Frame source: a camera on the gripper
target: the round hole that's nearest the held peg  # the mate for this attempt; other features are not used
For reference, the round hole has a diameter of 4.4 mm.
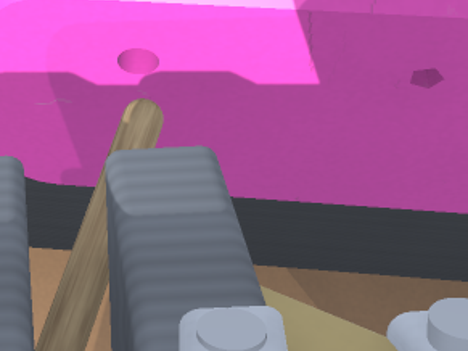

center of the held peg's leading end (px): [148, 103]
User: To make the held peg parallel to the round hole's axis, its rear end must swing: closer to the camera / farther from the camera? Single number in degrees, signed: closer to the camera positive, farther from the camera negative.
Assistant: 0
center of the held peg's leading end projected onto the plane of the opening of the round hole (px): [150, 50]
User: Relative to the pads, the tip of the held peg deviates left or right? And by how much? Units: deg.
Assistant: 22° right
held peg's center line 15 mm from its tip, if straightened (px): [142, 235]
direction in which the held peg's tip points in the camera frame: [0.36, -0.71, 0.60]
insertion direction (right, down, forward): [0.13, -0.74, 0.66]
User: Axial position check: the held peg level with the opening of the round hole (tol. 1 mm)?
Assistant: no
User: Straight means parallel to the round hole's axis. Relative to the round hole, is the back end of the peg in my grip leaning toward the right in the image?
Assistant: No
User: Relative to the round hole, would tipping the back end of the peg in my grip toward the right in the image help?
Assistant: Yes
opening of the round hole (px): [138, 61]
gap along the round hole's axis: 6.8 mm
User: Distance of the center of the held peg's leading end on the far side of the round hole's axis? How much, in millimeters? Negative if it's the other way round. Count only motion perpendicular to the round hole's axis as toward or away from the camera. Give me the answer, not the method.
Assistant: -2.0
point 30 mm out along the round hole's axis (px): [124, 326]
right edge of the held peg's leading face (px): [157, 105]
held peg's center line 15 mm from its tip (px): [103, 228]
